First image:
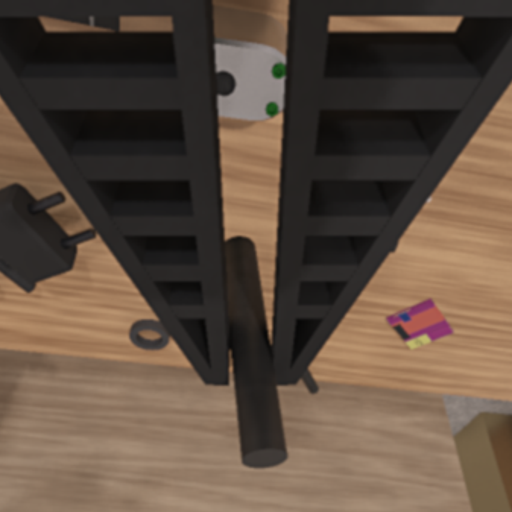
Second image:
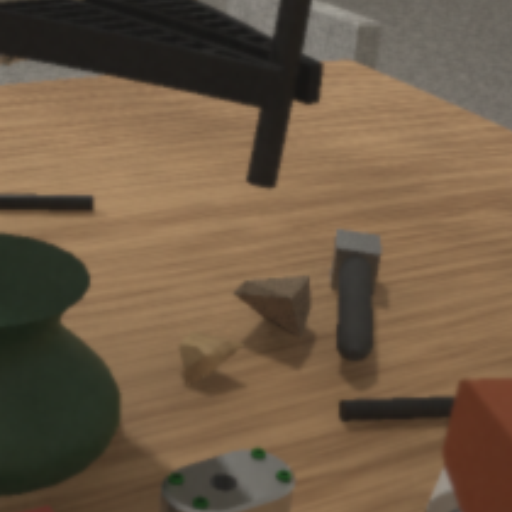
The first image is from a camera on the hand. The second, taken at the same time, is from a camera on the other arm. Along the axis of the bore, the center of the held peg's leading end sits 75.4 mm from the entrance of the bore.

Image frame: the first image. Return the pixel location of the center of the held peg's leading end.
(238, 249)

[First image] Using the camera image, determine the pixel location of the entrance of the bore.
(223, 83)

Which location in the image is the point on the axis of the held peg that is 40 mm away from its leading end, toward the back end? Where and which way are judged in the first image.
(262, 437)

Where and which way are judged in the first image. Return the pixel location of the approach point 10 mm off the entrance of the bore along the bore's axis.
(222, 101)

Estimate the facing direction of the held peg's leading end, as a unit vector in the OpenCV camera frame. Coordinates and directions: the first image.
[-0.10, -0.82, 0.56]

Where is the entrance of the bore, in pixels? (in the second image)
(223, 482)

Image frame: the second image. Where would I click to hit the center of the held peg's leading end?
(261, 183)

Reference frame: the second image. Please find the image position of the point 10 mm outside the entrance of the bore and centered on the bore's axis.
(228, 448)

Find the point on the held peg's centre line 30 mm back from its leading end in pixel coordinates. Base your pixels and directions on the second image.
(286, 51)

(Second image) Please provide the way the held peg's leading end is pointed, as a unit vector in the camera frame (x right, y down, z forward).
[-0.12, 0.88, 0.46]

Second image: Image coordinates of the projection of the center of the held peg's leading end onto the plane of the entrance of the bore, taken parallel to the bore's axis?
(224, 464)

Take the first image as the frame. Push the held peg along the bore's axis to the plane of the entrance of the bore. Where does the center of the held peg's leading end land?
(242, 63)

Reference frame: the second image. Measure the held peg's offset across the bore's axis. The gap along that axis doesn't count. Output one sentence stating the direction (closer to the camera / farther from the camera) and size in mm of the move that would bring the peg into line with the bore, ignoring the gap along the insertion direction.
Move it 7.6 mm closer to the camera.

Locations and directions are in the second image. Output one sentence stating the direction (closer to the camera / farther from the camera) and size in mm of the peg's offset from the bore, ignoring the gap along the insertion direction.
The peg is 7.6 mm farther from the camera.

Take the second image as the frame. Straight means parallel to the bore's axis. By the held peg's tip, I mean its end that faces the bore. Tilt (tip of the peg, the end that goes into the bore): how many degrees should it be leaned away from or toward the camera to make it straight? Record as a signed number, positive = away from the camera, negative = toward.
4°

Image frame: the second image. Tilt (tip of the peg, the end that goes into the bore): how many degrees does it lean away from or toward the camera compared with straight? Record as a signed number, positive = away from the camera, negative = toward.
-4°

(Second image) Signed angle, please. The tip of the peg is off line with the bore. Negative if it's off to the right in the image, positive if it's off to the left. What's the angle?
5°

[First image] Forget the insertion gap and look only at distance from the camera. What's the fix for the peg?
Move it away from the camera.

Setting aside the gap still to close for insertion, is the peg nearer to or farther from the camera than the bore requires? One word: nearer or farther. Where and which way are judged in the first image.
nearer
